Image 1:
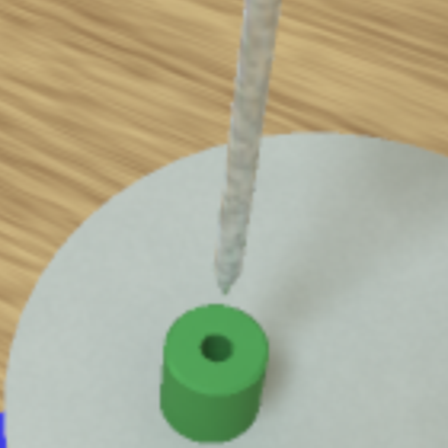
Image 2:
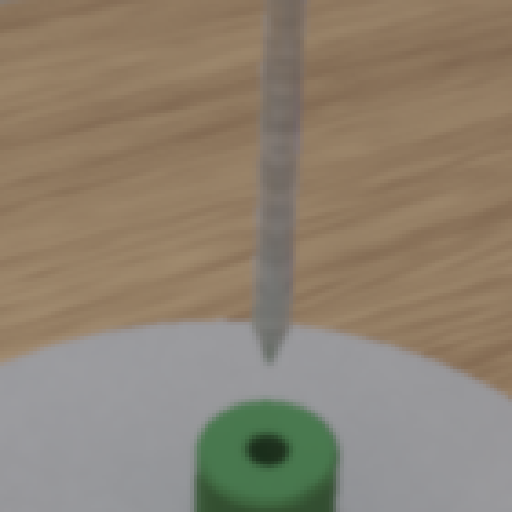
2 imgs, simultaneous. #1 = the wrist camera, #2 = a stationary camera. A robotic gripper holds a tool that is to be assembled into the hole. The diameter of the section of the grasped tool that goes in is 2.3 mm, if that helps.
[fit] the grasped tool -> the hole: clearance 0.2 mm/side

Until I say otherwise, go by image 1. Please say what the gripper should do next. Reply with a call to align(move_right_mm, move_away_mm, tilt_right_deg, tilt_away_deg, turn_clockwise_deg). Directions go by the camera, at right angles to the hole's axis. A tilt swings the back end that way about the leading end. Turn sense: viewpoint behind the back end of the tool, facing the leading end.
align(0.0, 0.1, 0, 0, 0)
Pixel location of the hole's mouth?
(216, 346)
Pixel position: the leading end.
(224, 293)
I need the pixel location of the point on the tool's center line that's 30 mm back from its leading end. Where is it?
(260, 24)
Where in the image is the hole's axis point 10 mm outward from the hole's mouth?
(226, 277)
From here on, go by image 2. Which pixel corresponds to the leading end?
(269, 363)
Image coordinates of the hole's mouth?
(268, 449)
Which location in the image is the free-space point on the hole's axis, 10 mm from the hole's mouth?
(272, 341)
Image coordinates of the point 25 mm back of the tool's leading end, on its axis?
(282, 66)
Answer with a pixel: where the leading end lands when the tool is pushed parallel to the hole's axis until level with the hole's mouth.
(266, 448)
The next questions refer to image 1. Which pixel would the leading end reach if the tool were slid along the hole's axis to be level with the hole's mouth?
(216, 348)
